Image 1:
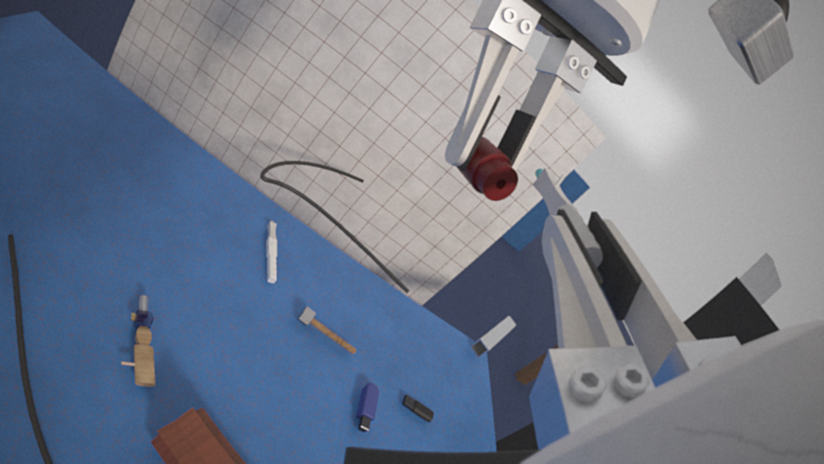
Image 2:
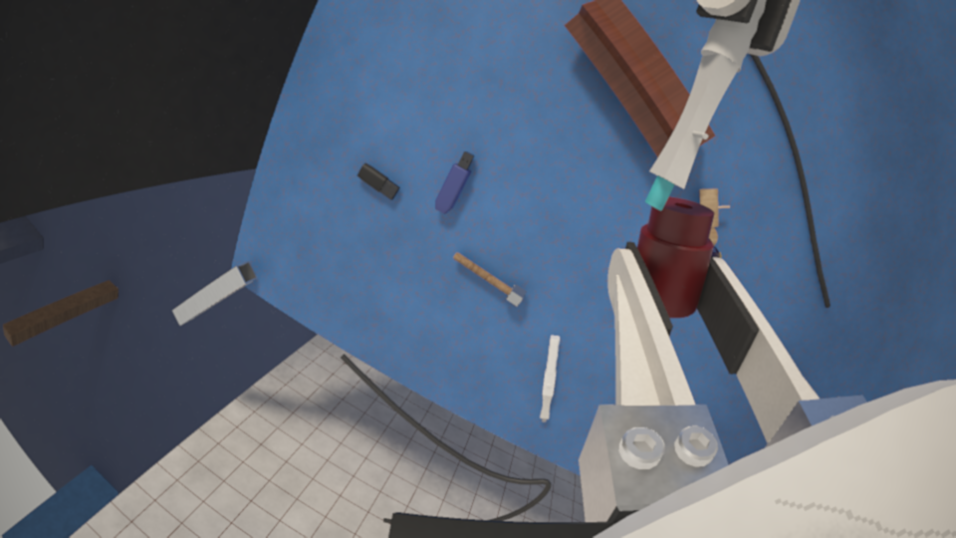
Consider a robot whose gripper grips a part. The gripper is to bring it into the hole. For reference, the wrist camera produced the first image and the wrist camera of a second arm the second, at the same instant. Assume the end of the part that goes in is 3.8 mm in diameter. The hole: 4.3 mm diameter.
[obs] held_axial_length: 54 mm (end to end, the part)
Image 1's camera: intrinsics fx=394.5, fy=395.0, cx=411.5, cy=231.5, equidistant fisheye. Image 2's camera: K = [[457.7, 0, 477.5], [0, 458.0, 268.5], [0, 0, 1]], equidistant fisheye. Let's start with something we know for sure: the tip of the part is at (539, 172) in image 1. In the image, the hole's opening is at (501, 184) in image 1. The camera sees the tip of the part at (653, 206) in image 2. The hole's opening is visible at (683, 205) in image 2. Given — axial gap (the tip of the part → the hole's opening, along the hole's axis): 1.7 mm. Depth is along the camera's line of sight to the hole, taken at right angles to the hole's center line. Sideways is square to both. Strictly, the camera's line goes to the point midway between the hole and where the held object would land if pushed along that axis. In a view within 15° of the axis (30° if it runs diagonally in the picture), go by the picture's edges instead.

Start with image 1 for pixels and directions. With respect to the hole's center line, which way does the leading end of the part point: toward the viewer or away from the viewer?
Away
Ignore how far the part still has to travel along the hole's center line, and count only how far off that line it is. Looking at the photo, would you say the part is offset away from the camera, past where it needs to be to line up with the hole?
Yes
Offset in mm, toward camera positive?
-8 mm
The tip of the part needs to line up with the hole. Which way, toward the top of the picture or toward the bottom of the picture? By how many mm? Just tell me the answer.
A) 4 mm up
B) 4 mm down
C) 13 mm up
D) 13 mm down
D
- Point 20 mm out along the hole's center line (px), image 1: (528, 215)
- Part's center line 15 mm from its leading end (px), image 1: (550, 190)
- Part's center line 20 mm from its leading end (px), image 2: (696, 115)
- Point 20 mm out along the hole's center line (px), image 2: (698, 117)
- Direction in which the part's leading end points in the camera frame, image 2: [-0.39, 0.86, 0.32]
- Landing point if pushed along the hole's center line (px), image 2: (651, 214)
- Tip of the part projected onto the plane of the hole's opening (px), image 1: (537, 170)
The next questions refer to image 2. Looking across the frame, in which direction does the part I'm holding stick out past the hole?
To the left.
